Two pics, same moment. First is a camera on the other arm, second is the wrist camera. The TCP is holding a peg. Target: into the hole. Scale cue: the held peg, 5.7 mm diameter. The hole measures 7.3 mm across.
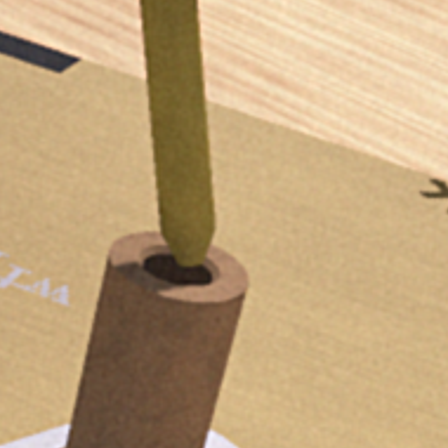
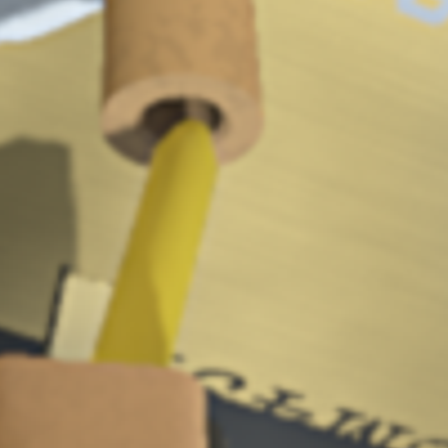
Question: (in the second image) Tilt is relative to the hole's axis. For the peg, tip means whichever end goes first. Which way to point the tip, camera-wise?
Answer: Toward the camera.

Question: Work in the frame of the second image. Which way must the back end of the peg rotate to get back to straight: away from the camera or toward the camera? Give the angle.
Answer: Away from the camera, 13.2°

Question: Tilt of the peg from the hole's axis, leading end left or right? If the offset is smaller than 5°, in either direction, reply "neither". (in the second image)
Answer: right

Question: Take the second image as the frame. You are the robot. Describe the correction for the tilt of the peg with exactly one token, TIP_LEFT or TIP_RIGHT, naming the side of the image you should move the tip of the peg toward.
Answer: TIP_LEFT

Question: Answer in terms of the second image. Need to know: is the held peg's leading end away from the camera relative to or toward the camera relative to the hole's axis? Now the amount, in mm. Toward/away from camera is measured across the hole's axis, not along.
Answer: away, 0.1 mm

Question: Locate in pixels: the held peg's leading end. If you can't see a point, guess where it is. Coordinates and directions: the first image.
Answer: (190, 262)

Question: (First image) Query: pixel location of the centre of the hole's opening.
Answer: (178, 265)

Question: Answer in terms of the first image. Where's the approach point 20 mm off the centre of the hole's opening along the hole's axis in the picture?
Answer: (223, 84)

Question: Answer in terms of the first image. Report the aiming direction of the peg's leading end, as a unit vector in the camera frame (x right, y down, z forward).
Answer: [0.11, 0.95, 0.29]

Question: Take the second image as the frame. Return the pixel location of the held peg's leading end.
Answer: (194, 132)

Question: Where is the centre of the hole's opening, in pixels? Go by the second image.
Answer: (182, 124)

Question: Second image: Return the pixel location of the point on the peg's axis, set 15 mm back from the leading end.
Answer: (152, 285)

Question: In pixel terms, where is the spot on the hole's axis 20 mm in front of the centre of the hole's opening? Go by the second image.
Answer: (189, 383)

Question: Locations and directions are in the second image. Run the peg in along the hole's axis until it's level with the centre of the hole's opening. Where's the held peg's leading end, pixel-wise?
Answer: (194, 125)

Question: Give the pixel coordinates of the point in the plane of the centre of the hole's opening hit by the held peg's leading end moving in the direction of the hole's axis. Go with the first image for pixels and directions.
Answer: (189, 267)
